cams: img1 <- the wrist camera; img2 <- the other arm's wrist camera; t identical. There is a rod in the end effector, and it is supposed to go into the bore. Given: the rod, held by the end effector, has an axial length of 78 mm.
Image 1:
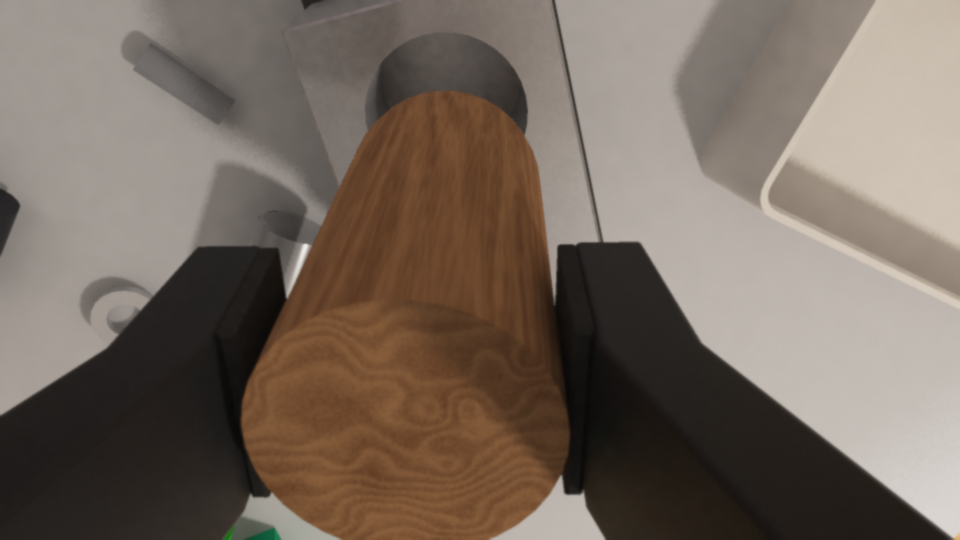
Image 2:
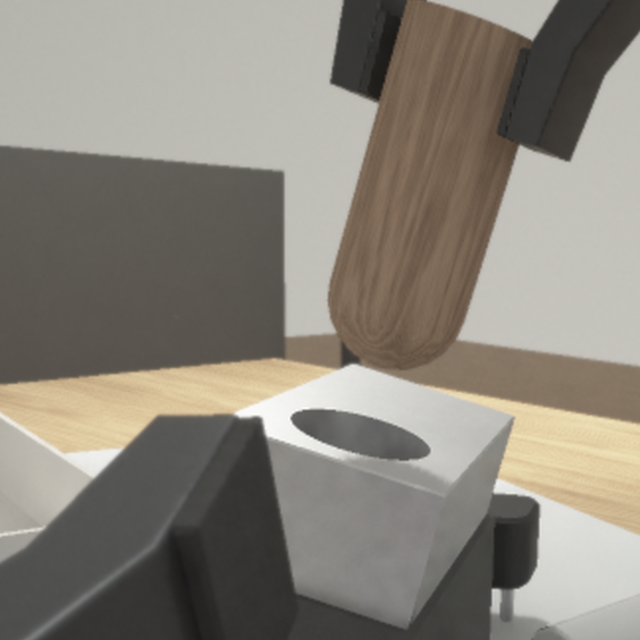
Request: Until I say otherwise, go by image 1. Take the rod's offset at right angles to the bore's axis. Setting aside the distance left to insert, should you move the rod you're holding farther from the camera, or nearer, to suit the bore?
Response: Nearer
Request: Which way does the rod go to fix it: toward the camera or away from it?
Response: Toward the camera, 2.3 mm.
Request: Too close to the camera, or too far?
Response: Too far.
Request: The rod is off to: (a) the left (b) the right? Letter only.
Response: b
